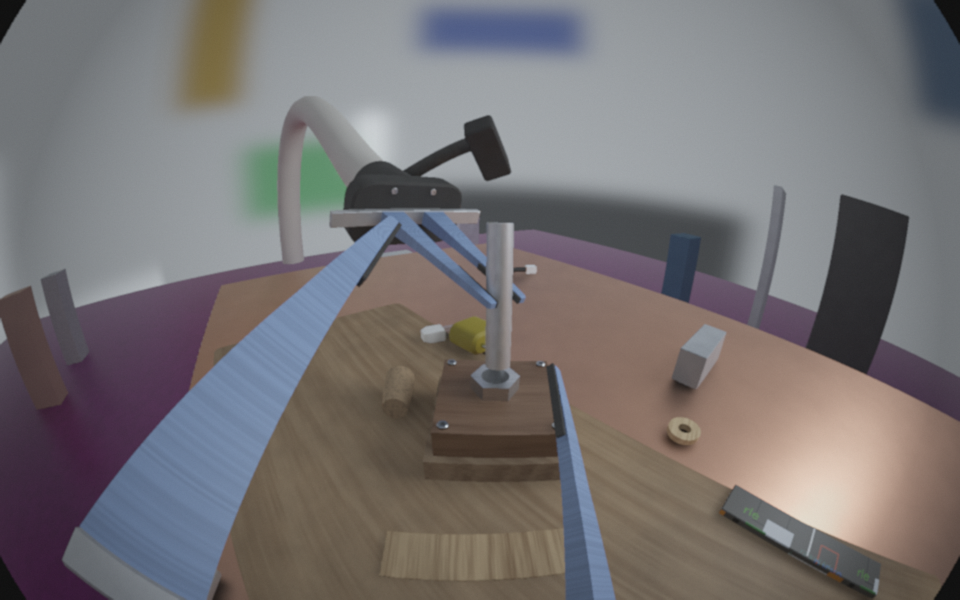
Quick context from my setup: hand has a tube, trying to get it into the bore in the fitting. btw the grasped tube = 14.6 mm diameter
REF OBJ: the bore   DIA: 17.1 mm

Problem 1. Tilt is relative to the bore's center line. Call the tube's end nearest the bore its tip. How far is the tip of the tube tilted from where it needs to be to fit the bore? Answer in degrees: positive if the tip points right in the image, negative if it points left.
+2°
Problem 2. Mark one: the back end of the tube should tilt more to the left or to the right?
right
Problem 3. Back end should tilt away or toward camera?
toward
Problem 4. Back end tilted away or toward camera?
away
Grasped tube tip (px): x=497, y=365
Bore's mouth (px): x=495, y=375
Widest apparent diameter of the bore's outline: 28 px
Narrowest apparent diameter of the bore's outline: 15 px
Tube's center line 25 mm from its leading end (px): x=498, y=324
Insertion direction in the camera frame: [-0.02, 0.94, 0.35]
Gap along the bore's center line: 7.5 mm
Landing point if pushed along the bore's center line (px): x=497, y=375
